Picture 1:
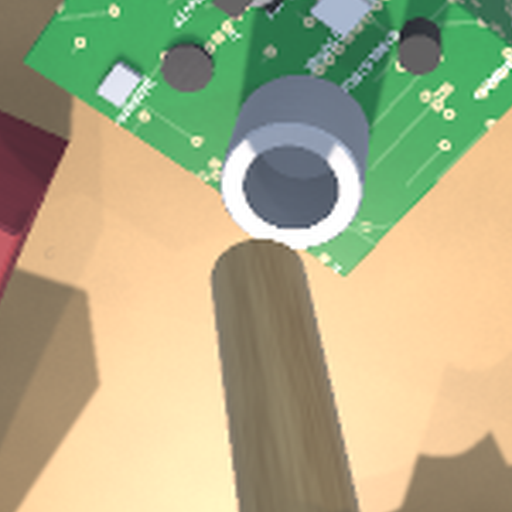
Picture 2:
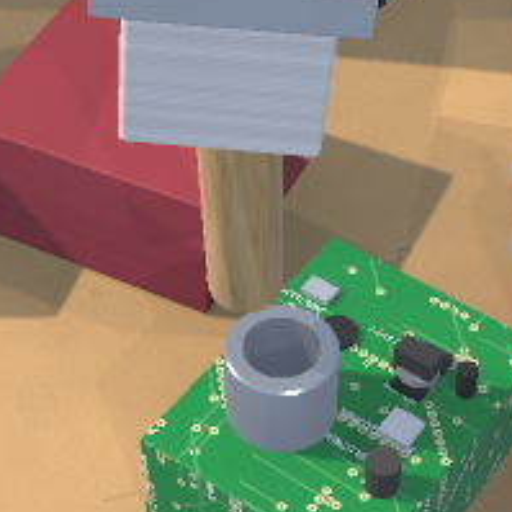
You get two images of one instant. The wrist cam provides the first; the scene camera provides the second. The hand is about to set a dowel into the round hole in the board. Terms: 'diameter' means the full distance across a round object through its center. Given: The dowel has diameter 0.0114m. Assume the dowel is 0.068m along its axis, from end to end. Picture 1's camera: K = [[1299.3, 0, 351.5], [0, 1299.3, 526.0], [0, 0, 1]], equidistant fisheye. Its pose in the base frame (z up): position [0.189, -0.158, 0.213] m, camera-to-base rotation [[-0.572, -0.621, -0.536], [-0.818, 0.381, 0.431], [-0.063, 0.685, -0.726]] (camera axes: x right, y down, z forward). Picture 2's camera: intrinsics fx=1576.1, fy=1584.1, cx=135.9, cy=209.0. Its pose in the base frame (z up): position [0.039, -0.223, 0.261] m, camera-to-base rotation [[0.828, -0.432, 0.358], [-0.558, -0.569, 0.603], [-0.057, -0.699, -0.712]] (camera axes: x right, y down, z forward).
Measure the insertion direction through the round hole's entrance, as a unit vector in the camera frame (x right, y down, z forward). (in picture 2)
[0.06, 0.70, 0.71]

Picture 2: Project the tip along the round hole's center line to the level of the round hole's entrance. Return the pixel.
[246, 334]

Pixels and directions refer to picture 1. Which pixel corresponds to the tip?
[258, 278]

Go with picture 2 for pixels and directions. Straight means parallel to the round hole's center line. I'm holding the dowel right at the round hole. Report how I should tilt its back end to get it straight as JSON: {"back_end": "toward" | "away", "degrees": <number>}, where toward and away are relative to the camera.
{"back_end": "away", "degrees": 12}

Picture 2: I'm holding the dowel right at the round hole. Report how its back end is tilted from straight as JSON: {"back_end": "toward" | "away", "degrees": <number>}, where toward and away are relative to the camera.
{"back_end": "toward", "degrees": 12}

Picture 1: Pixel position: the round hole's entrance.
[290, 188]

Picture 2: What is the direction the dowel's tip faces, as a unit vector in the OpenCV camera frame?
[0.08, 0.53, 0.84]

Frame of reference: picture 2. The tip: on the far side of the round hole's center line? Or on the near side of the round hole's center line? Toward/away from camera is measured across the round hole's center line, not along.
far side

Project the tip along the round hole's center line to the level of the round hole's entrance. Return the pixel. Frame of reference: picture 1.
[270, 225]

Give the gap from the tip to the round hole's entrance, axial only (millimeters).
13

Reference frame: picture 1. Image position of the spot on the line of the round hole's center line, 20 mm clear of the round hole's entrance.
[272, 273]

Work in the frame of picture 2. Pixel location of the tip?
[245, 280]

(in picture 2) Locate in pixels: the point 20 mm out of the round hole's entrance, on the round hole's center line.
[282, 259]

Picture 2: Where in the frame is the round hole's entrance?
[281, 347]

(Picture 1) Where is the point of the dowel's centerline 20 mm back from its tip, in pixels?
[276, 381]

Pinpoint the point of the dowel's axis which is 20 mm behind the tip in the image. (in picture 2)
[242, 209]
